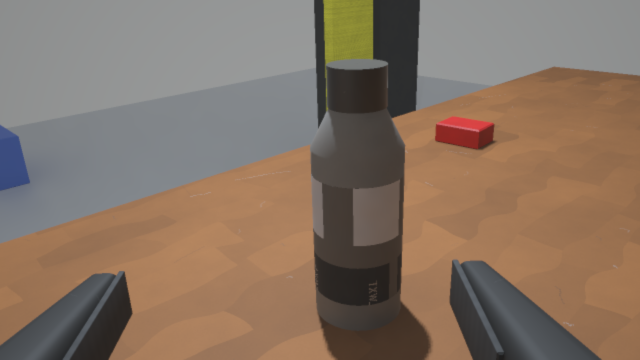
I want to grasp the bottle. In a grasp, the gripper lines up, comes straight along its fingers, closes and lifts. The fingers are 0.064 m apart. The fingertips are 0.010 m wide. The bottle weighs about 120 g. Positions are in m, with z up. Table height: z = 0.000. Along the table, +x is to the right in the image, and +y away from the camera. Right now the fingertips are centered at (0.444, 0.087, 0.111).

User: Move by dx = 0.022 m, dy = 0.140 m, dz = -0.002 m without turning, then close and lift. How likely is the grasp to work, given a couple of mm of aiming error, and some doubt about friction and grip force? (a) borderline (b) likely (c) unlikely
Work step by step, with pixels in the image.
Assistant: Open fingertips: (285, 116) and (428, 111)
Their height above the table: 0.109 m
Way in: clear.
The fingers overlap it by 0.004 m from their tips.
They meet a corner or a slope.
That's too steep for friction to hold.
Answer: c

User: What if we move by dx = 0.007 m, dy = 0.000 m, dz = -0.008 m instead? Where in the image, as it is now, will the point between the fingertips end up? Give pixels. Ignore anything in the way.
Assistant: (327, 319)

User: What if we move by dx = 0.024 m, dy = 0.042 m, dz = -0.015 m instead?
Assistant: (385, 246)

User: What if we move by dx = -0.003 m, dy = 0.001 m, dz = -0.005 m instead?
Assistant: (277, 306)

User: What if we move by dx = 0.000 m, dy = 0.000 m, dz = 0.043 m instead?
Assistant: (276, 69)

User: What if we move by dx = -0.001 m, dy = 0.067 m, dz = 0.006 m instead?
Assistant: (298, 150)

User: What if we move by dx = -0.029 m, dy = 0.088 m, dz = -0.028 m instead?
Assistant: (229, 222)

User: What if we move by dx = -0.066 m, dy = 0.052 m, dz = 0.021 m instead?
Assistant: (58, 124)
